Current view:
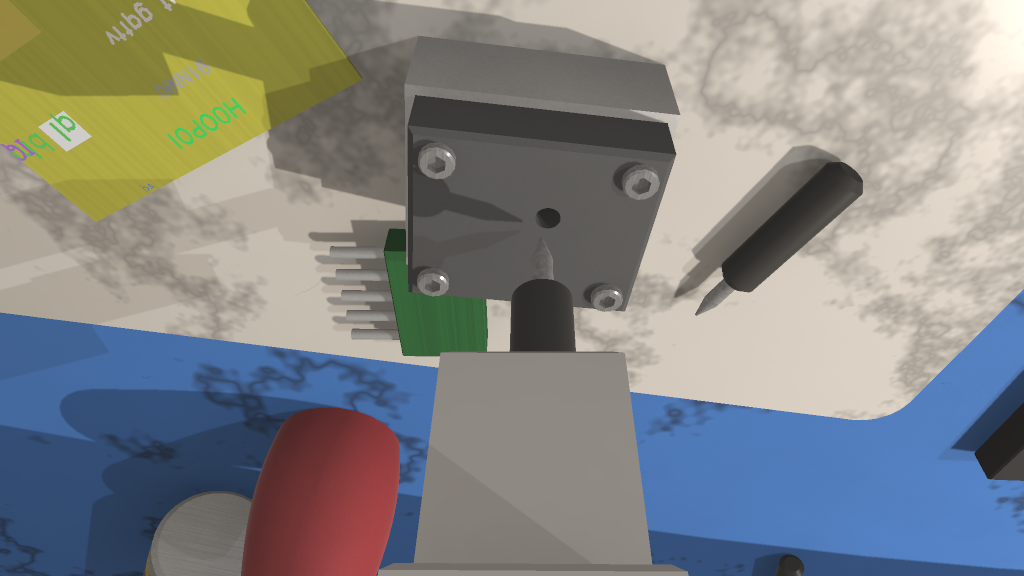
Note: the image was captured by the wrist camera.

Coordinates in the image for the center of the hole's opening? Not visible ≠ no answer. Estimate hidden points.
(547, 218)
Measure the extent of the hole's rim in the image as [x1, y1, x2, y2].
[534, 208, 560, 228]
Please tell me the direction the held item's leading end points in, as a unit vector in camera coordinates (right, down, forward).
[0.01, -0.70, 0.71]
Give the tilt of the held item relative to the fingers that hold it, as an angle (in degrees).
0
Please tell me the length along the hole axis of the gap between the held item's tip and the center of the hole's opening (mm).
4
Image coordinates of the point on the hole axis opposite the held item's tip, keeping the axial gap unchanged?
(548, 230)
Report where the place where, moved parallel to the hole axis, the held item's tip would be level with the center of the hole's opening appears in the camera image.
(540, 226)
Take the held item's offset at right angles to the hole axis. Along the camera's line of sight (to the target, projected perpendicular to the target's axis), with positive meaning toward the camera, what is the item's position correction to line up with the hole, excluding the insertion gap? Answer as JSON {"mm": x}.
{"mm": 2}
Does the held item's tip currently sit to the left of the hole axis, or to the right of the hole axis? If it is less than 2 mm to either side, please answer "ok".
ok
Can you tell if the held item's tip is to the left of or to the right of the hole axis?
Left
